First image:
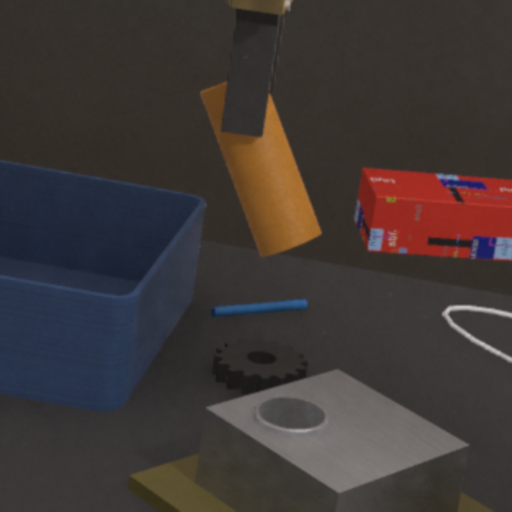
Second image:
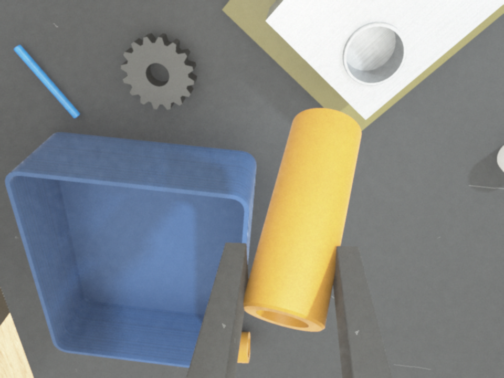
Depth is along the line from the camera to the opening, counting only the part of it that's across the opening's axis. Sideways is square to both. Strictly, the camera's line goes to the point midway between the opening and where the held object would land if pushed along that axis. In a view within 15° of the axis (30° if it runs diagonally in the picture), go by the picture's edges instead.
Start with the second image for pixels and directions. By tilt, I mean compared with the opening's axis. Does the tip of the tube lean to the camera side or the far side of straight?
It leans to the camera side, by 24°.
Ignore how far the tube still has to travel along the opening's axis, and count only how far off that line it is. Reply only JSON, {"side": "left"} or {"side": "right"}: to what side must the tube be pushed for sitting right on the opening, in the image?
{"side": "right"}
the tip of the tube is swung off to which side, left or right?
right
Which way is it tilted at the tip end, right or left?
right
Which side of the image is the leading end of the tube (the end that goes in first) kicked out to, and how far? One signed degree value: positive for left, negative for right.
-22°
